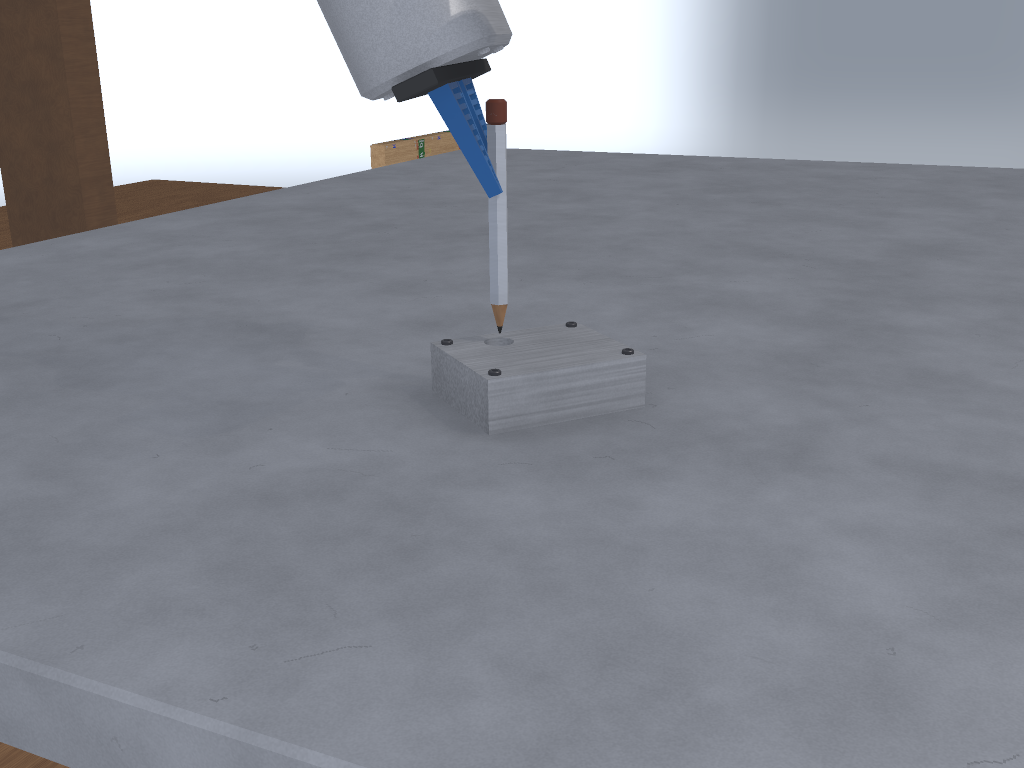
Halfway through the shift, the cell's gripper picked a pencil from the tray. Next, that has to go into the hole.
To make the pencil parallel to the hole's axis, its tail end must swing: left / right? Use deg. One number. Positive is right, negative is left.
0

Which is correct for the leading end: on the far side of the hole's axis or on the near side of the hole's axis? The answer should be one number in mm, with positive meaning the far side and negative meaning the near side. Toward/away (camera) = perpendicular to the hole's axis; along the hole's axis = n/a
0.6

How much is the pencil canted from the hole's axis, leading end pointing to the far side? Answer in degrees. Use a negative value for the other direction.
0

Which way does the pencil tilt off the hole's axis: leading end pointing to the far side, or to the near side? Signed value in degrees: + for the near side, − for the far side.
0
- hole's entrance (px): (499, 341)
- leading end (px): (499, 333)
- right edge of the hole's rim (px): (514, 341)
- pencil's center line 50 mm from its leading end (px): (498, 217)
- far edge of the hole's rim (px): (498, 337)
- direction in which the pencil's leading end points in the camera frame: [0.01, 0.95, 0.31]
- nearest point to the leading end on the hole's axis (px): (498, 333)
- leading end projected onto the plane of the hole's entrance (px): (500, 341)
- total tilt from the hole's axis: 0 degrees
